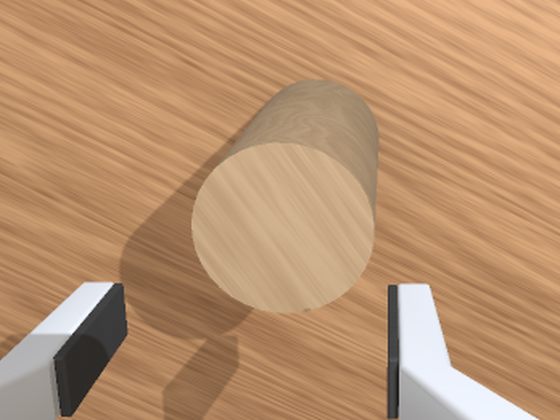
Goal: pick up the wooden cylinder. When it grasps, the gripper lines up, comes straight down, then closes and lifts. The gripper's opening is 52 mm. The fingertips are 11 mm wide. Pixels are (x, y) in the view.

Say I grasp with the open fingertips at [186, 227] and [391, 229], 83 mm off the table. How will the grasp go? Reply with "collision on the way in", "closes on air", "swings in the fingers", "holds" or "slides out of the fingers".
holds
